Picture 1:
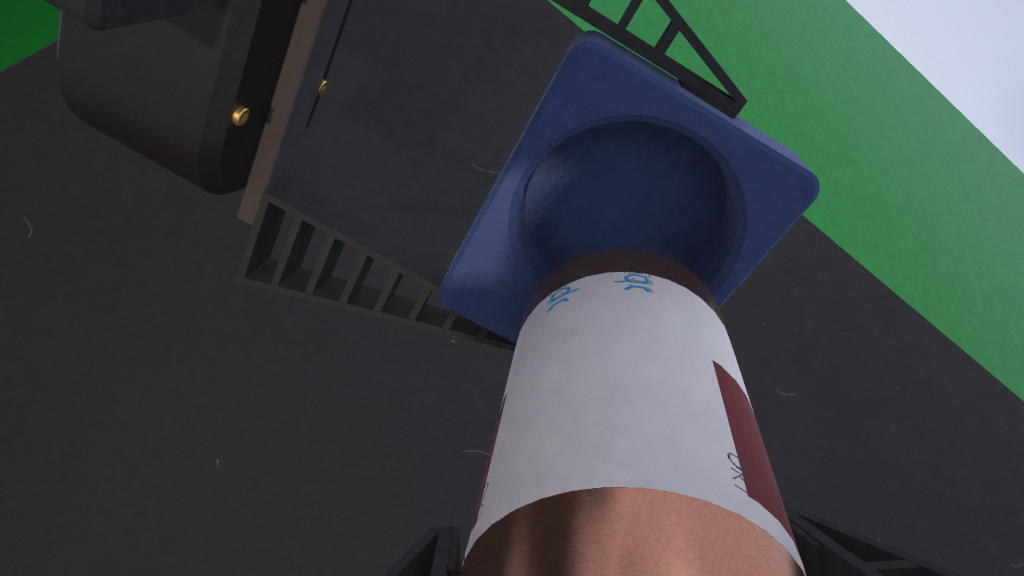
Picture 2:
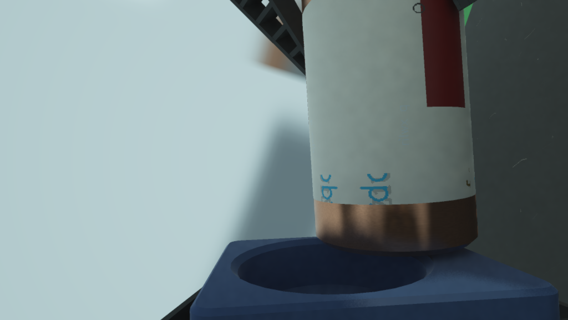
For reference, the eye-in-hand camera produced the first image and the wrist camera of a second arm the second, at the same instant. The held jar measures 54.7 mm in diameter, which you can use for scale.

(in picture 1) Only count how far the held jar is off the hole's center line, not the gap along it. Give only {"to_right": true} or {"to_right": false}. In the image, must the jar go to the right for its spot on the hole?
{"to_right": true}

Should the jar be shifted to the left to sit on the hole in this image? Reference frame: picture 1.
No

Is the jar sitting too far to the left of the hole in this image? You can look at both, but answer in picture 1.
Yes

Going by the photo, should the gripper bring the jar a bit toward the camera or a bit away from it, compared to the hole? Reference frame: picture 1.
A bit toward the camera, 30 mm.

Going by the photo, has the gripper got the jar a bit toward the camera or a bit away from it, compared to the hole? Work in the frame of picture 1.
A bit away from the camera, 30 mm.

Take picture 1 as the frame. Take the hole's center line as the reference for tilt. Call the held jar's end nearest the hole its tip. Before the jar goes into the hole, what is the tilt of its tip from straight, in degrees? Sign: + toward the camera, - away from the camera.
-2°
